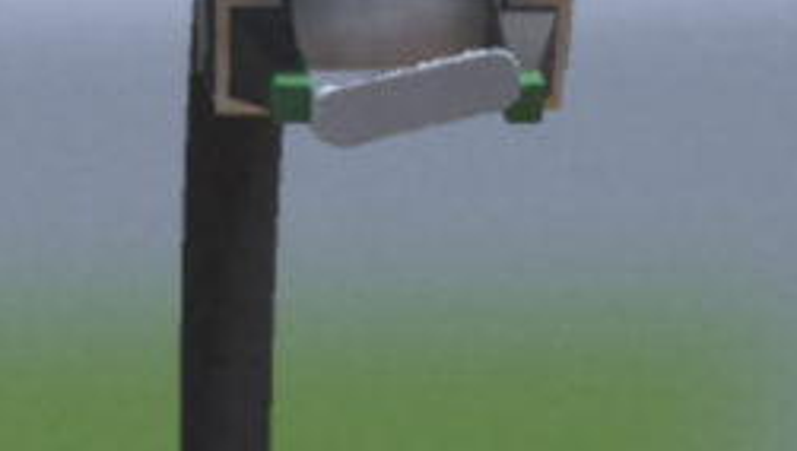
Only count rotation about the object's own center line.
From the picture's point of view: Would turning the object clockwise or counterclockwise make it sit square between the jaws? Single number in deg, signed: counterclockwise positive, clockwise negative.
-13
